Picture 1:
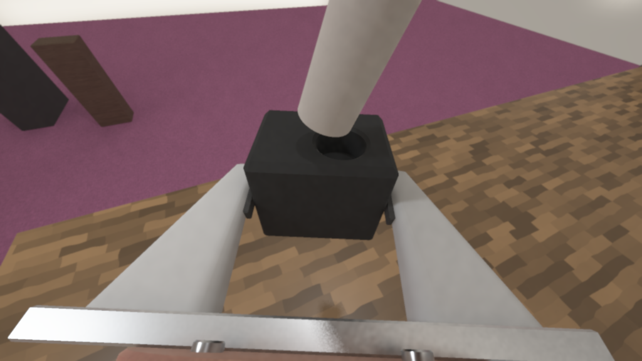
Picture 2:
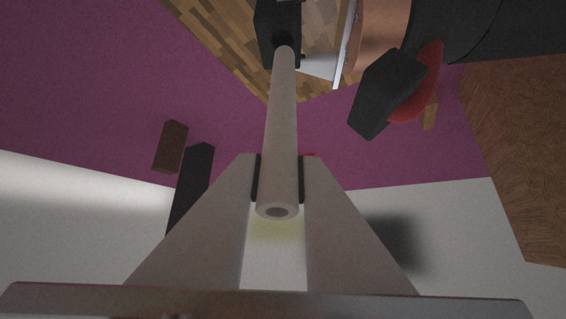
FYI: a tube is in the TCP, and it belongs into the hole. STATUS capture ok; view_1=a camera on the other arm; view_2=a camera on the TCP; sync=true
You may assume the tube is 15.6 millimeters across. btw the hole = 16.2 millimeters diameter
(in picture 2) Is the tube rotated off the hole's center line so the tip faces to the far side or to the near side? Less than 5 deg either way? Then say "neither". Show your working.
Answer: Tip at (284, 56)
50 mm back along its center line: (282, 93)
If it were straight, that would be at (279, 111)
The difference has a component of 15.2 px to the near side
At about 1.02 px/mm, that's 15.2 / 1.02 = 14.9 mm
Its tail end leans asin(14.9 / 50) = 17° that way, so its tip points to the far side
=> far side
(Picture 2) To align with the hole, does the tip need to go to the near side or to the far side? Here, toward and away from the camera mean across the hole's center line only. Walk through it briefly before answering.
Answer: Picture 2: tip at (284, 56), hole at (281, 41)
Picture 1: tip at (325, 117), hole at (341, 140)
Let g be the gap along the axis, d the offset away from picture 2's camera, and s the offset to the right in picture 2
s ≈ 3.1 mm
In picture 2 it looks 9.5 mm out along the axis: 0.6 g + 0.8 d - 0.01 s = 9.5
In picture 1 it looks 5.9 mm out along the axis: 0.81 g + 0.05 d - 0.58 s = 5.9
Solving: g = 9.2 mm, d = 5.0 mm
=> near side
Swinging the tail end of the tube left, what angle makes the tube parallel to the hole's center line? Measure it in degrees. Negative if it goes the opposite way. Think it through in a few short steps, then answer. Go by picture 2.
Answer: Tip at (284, 56)
50 mm back along its center line: (282, 93)
If it were straight, that would be at (279, 111)
The difference has a component of 1.3 px right
At about 1.59 px/mm, that's 1.3 / 1.59 = 0.8 mm
Its tail end leans asin(0.8 / 50) = 1° that way, so its tip points left
=> 1
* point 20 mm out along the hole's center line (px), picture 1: (349, 74)
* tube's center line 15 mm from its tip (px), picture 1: (347, 63)
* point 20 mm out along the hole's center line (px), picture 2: (279, 60)
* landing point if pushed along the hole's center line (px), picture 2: (285, 47)
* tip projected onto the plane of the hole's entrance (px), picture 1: (323, 144)
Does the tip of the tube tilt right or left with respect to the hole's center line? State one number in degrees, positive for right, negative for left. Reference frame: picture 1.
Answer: -17
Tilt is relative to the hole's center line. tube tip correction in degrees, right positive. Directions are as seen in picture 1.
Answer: 17
